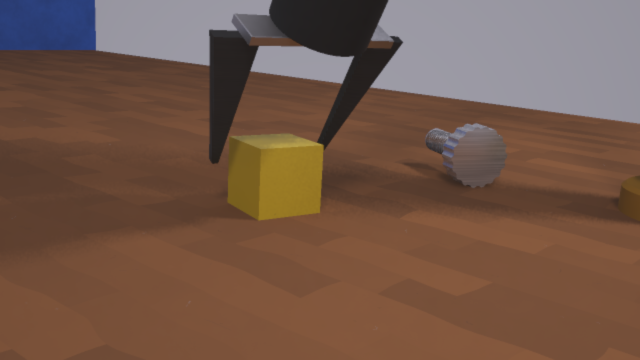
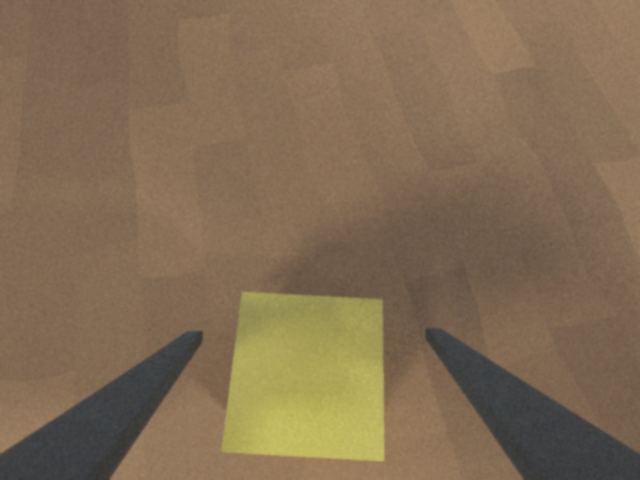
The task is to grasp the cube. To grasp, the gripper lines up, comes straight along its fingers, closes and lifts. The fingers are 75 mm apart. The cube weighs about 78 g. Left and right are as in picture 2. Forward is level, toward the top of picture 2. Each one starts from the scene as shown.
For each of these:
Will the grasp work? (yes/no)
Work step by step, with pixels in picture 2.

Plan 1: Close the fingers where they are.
Open fingertips: (203, 335) and (425, 333)
Their height above the table: 31 mm
Way in: clear.
The fingers overlap it by 16 mm from their tips.
Width at the pads: 44 mm
Once gripped, the pads press on it head-on.
Weight: about 78 g
Center of mass: (308, 372)
The pads can hold that.
Answer: yes

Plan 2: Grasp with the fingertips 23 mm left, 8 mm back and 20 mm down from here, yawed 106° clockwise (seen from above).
Open fingertips: (218, 471) and (283, 269)
Their height above the table: 11 mm
Way in: clear.
The fingers overlap it by 12 mm from their tips.
They only catch its edge, so the first finger pushes it aside.
Answer: no
